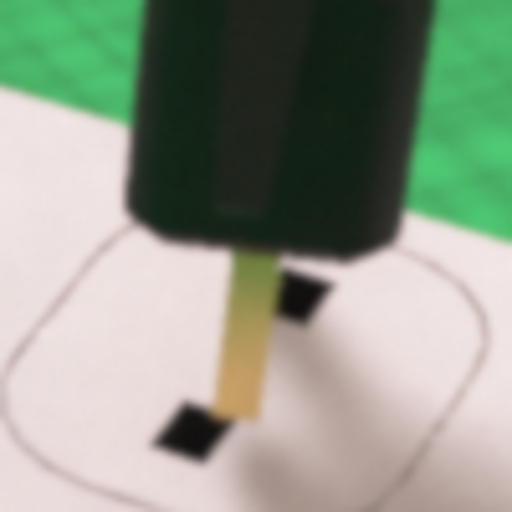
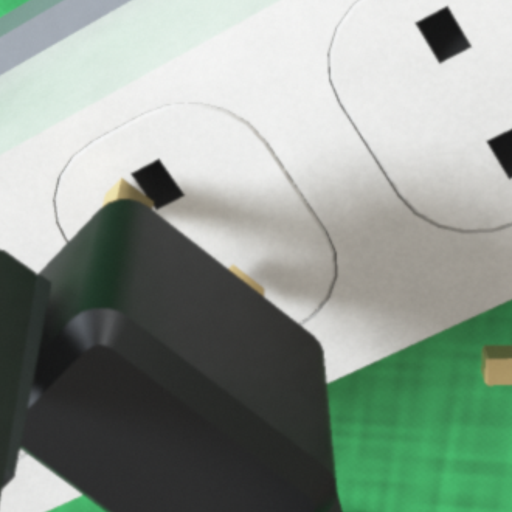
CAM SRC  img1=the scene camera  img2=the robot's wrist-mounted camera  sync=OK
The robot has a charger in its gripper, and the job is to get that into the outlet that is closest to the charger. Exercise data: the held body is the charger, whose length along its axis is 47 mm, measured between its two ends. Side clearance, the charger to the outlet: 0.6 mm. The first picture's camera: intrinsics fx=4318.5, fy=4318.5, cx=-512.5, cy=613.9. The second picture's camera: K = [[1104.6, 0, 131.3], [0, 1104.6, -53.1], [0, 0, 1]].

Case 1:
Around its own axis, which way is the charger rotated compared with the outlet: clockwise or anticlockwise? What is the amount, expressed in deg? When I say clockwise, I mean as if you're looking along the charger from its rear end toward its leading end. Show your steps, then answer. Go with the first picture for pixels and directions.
Across its leading end, its midline runs from (224, 326) to (271, 332)
Matched to the outlet, that would run from (226, 322) to (269, 336)
So it's rolled about 18° anticlockwise
Answer: anticlockwise, 18 degrees
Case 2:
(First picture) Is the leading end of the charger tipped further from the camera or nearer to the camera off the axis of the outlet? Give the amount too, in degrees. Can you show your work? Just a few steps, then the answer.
Leading end at (248, 329)
10 mm back along its center line: (260, 232)
If it were straight, that would be at (259, 236)
The difference has a component of 3.5 px further from the camera
At about 6.89 px/mm, that's 3.5 / 6.89 = 0.5 mm
Its rear end leans asin(0.5 / 10) = 3° that way, so its leading end points nearer to the camera
Answer: nearer, 3 degrees
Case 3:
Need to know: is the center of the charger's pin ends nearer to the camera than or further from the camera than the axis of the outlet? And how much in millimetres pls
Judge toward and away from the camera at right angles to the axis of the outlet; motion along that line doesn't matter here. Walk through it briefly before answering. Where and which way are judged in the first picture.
The first picture: leading end at (248, 329), outlet at (245, 362)
The second picture: leading end at (185, 239), outlet at (195, 238)
Let g be the gap along the axis, d the offset away from the first picture's camera, and s the offset to the right in the first picture
s ≈ -0.1 mm
In the first picture it looks 2.9 mm out along the axis: 0.79 g + 0.61 d = 2.9
In the second picture it looks 0.3 mm out along the axis: 0.56 g - 0.52 d - 0.65 s = 0.3
Solving: g = 2.2 mm, d = 1.9 mm
Answer: further, 1.9 mm
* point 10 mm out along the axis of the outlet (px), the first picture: (257, 270)
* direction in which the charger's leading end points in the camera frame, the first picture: [0.00, 0.78, 0.62]
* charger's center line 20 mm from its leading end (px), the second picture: (177, 321)
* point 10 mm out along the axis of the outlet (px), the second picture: (195, 277)
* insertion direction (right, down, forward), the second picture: [0.06, -0.33, 0.94]
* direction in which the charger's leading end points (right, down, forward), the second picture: [0.10, -0.30, 0.95]
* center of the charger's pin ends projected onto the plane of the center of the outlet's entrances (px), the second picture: (185, 231)
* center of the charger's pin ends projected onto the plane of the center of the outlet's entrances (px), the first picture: (245, 349)
